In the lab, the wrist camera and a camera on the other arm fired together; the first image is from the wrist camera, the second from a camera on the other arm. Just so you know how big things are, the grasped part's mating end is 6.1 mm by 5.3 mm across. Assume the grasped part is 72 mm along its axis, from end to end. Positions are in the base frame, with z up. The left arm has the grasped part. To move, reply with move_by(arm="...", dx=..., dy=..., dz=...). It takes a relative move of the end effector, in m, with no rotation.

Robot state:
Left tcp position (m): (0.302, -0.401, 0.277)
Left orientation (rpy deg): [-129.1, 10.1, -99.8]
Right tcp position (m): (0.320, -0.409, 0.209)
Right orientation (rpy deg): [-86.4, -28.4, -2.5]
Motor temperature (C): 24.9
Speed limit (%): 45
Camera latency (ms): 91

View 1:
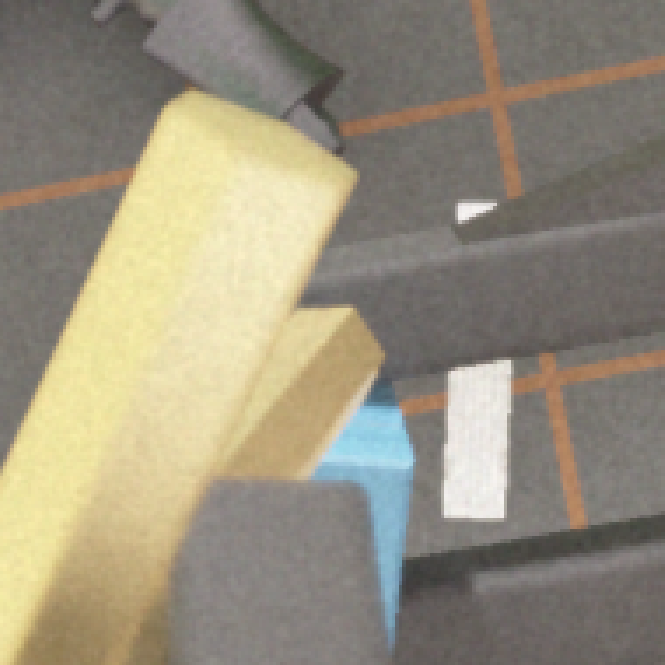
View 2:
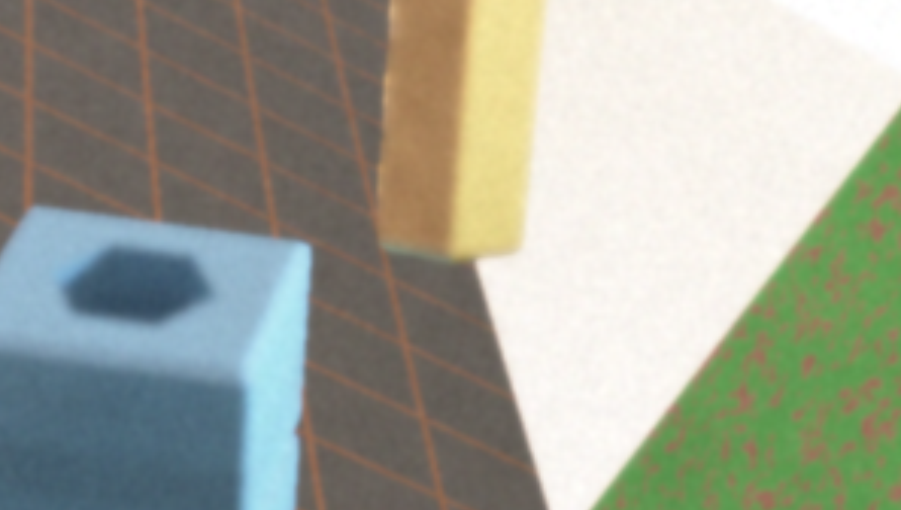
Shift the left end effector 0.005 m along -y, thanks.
move_by(arm="left", dx=0.000, dy=-0.005, dz=0.000)
